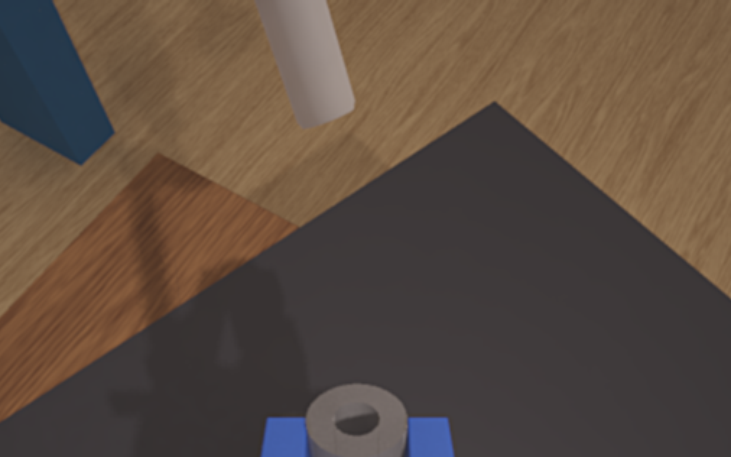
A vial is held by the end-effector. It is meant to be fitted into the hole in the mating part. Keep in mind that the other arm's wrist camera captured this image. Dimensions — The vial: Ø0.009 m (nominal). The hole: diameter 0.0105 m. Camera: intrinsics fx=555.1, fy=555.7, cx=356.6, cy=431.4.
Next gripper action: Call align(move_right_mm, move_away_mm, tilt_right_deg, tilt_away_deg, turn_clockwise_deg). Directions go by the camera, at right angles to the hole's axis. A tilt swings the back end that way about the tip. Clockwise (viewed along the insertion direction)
align(3.2, -2.6, 17, -12, 0)

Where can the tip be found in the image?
[327, 118]

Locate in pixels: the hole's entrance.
[356, 418]

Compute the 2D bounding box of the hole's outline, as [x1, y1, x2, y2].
[333, 402, 379, 435]

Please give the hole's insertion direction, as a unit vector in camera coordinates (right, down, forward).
[0.01, 0.68, 0.74]

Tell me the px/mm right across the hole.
4.4

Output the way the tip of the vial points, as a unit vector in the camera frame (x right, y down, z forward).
[0.32, 0.76, 0.56]

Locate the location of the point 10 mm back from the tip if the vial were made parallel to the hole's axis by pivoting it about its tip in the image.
[324, 37]

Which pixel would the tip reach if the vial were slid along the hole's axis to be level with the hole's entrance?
[342, 410]
